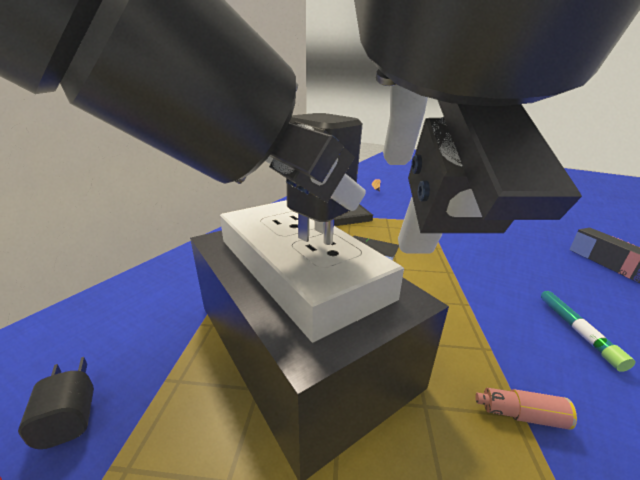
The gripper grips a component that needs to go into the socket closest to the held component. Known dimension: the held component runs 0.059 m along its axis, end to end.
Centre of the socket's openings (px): [326, 248]
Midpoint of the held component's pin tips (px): [319, 239]
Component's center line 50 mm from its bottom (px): [323, 139]
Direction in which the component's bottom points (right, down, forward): [-0.05, 0.87, 0.49]
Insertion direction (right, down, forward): [-0.02, 0.88, 0.47]
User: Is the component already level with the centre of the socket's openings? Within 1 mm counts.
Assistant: No
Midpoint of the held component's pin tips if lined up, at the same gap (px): [326, 237]
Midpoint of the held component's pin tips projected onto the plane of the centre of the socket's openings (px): [318, 250]
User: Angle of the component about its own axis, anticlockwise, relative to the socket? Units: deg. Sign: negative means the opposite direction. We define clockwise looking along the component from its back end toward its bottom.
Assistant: 16
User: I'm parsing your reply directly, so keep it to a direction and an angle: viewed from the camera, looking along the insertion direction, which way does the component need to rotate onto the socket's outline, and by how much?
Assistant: clockwise 16°
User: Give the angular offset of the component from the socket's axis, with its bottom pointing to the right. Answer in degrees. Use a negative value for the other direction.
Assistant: -1
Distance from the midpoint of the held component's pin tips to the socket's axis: 4.7 mm
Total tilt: 2°
